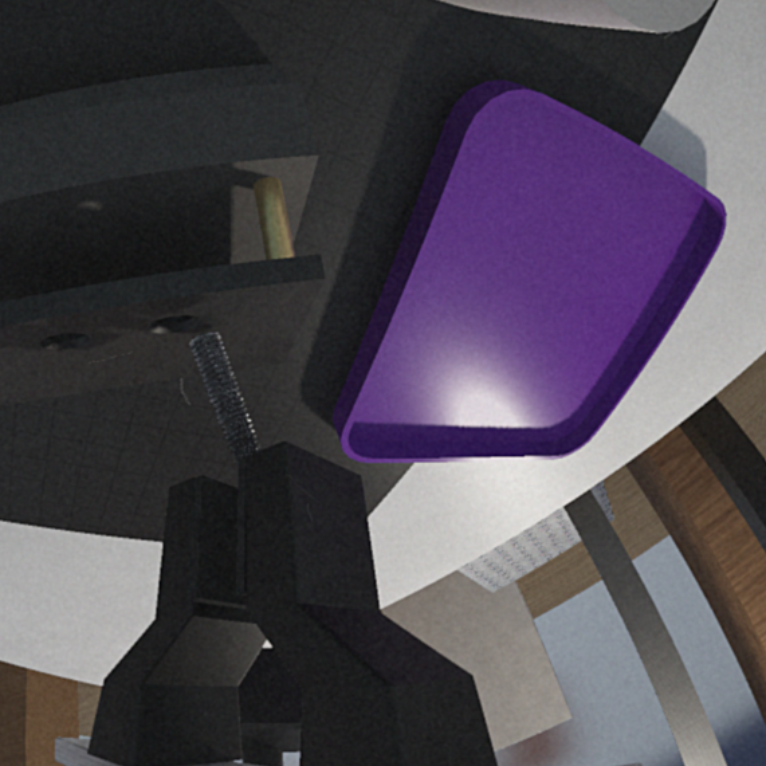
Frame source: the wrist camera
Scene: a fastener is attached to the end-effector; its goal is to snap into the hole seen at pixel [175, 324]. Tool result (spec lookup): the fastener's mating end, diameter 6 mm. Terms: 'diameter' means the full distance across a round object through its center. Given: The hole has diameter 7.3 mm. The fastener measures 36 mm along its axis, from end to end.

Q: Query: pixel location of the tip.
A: (203, 337)
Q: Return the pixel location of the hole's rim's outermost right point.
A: (195, 322)
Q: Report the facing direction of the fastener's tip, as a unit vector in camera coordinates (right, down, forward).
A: [-0.35, -0.93, 0.14]
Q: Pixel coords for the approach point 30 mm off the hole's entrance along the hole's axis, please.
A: (198, 494)
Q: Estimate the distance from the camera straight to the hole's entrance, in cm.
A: 9.5 cm
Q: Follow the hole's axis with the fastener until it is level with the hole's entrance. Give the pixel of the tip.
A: (202, 329)
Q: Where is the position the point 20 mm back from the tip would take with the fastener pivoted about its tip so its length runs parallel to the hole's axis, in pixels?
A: (219, 443)
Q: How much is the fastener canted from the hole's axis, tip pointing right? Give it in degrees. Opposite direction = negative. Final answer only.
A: -11
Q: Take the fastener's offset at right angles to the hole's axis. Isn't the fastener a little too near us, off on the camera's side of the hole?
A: No
